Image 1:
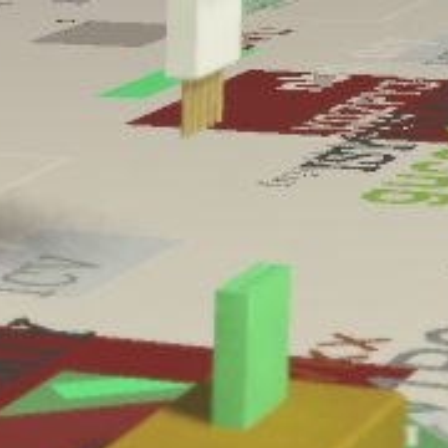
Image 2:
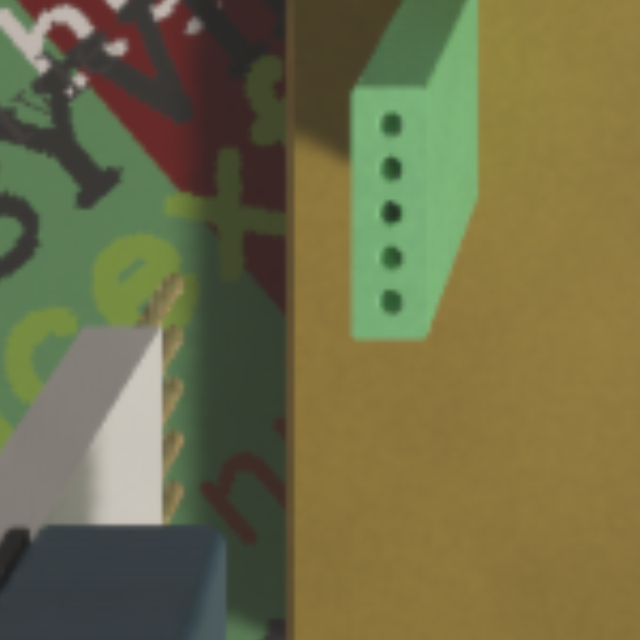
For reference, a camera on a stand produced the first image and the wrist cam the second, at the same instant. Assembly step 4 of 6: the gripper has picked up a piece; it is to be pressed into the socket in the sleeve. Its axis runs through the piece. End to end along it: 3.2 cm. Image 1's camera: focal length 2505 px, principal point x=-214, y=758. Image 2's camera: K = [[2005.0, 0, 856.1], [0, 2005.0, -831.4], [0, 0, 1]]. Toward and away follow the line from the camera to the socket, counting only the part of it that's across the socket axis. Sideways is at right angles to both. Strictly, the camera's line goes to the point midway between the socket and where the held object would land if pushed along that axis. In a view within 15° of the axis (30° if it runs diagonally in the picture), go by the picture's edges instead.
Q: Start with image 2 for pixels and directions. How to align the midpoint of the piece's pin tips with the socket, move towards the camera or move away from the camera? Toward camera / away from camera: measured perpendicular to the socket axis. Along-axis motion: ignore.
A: towards
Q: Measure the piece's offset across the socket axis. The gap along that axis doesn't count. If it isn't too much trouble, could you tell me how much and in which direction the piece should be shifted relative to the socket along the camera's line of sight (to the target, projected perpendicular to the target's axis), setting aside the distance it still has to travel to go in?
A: 3.1 mm toward the camera
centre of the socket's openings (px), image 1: x=254, y=277
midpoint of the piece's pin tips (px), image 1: x=201, y=129
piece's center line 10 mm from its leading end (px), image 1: x=204, y=37
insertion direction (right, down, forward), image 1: [0.04, 0.91, 0.41]
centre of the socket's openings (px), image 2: x=389, y=213
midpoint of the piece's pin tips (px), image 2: x=173, y=387
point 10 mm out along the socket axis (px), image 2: x=344, y=313
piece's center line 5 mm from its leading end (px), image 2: x=136, y=452
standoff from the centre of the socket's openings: 16.3 mm
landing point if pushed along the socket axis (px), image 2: x=270, y=213
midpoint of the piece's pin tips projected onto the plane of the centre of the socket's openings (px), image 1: x=197, y=272
